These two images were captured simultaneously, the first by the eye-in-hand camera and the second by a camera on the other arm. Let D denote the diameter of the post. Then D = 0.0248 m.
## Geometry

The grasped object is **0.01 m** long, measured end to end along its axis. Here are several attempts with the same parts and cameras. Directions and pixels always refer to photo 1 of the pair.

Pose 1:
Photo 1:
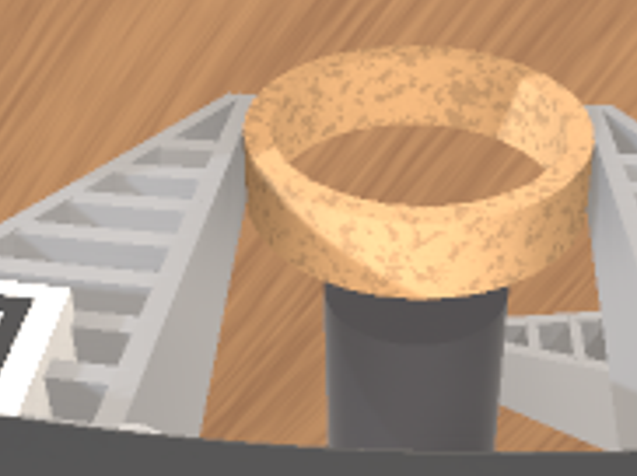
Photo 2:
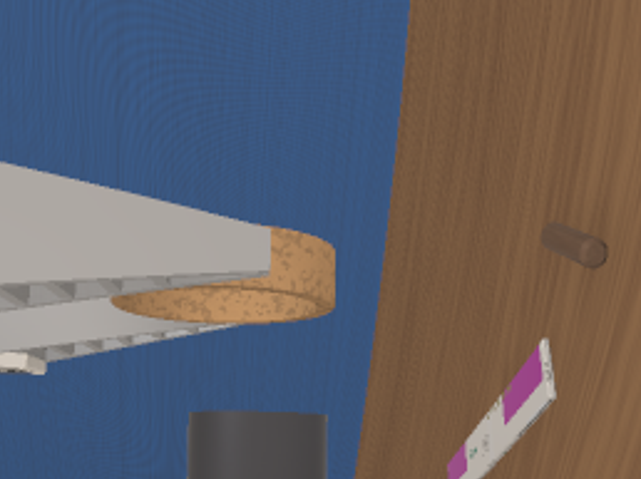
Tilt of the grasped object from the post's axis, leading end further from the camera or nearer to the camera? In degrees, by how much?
0°
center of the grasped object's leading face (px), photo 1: (416, 195)
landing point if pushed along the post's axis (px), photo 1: (413, 317)

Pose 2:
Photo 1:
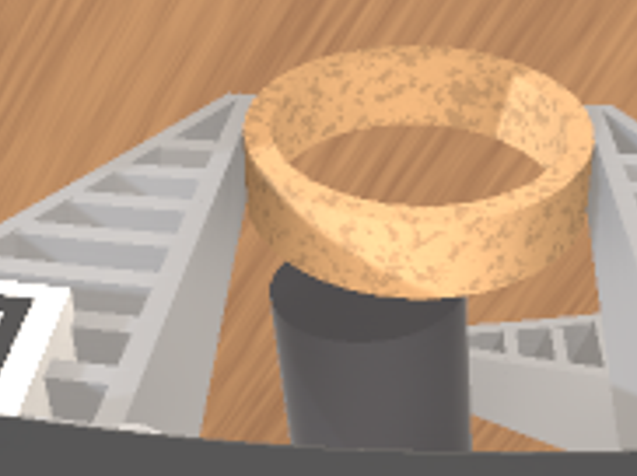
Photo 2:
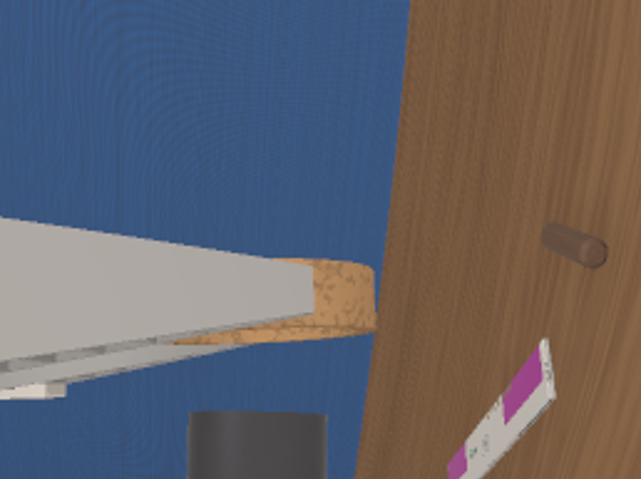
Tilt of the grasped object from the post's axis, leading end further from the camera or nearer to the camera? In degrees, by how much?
4° further
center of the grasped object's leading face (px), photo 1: (416, 195)
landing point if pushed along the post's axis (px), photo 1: (421, 283)

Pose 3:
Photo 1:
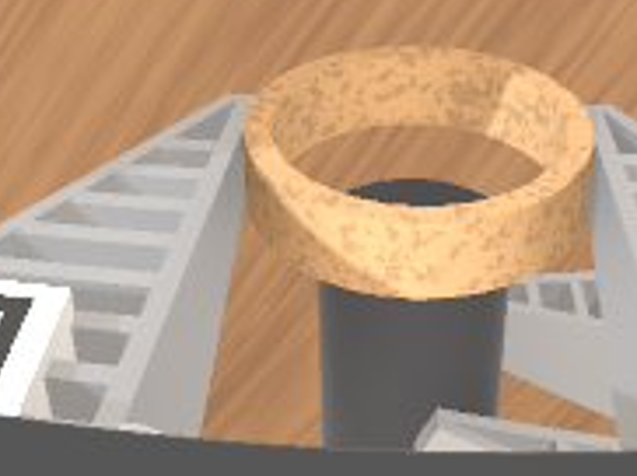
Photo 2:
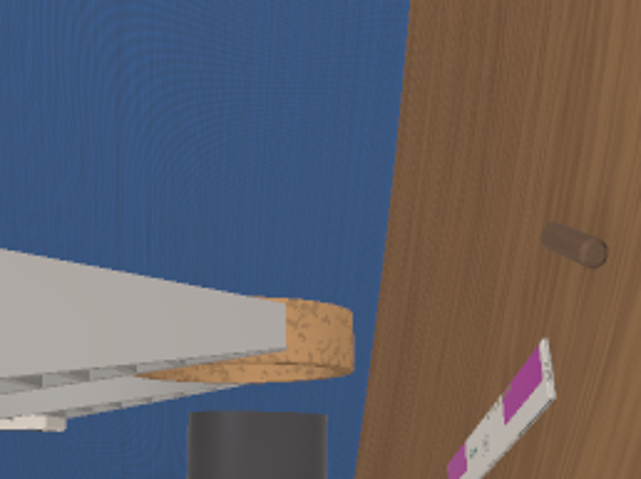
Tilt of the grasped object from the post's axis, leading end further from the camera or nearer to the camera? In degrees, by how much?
2° further
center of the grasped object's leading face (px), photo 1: (416, 195)
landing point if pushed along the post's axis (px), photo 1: (415, 243)

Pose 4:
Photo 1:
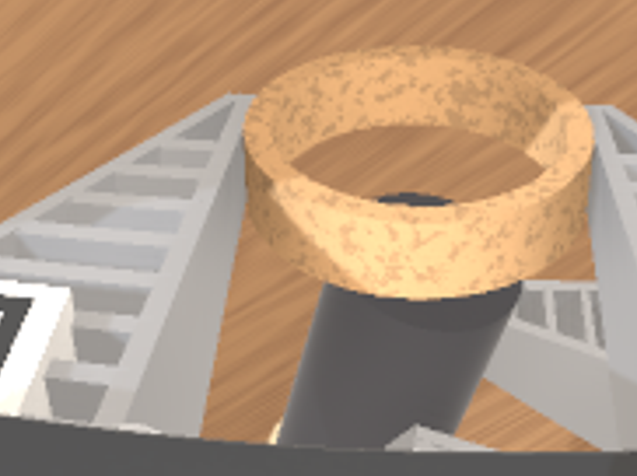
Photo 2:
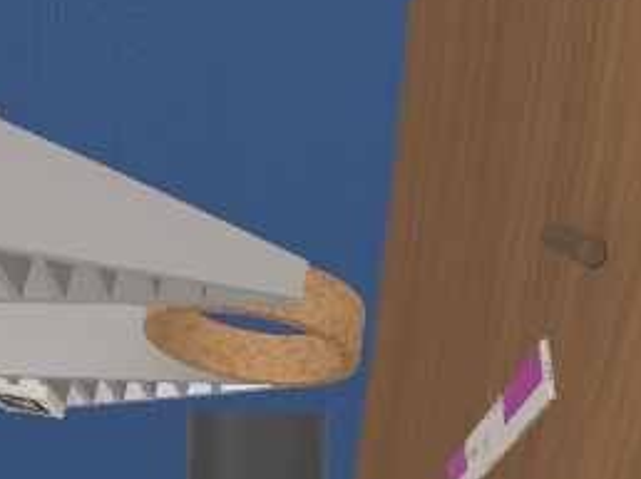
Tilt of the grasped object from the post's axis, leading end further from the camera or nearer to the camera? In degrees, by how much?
6° nearer
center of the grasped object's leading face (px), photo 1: (416, 195)
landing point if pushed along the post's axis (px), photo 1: (393, 262)

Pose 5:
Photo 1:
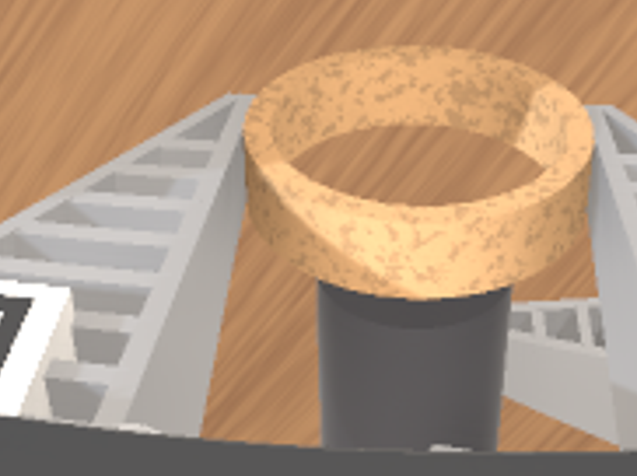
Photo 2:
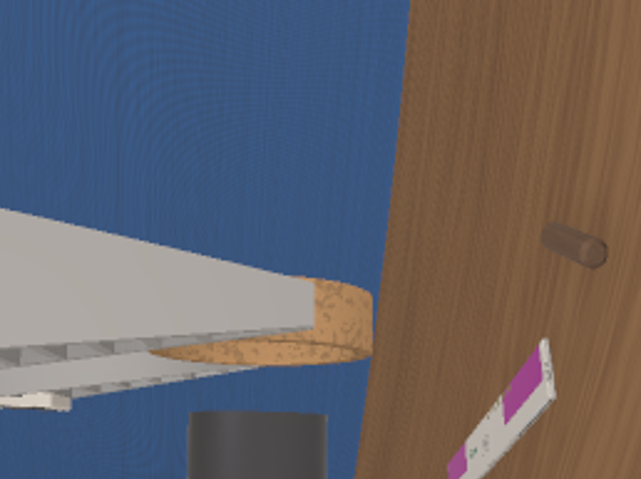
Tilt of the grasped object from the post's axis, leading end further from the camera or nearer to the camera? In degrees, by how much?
0°
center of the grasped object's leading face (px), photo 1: (416, 195)
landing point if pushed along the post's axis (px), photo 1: (414, 266)

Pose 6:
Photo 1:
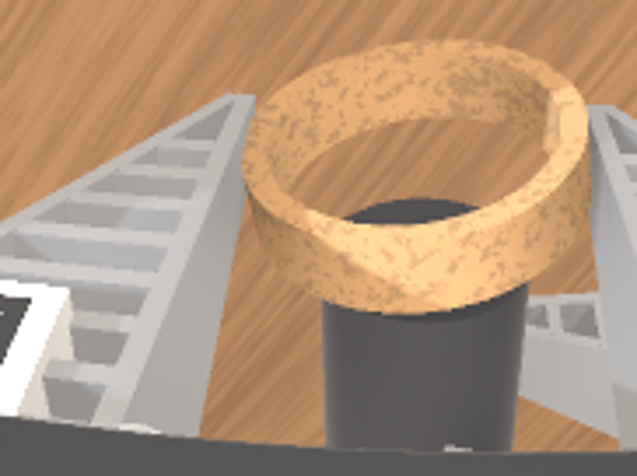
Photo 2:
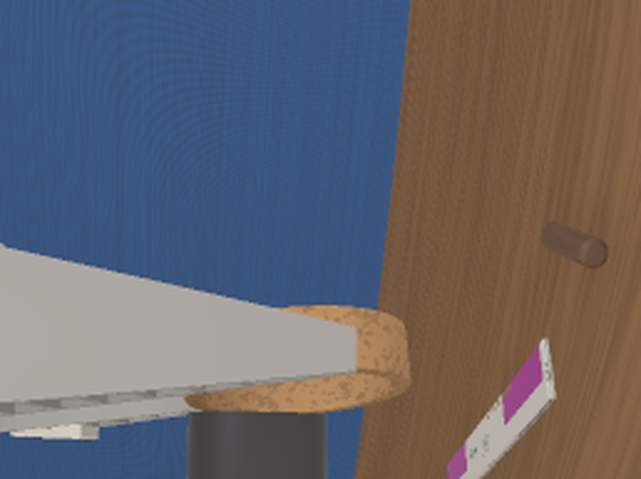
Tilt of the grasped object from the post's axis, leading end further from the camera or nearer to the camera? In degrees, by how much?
5° further
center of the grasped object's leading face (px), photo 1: (422, 197)
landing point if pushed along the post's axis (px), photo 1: (421, 221)
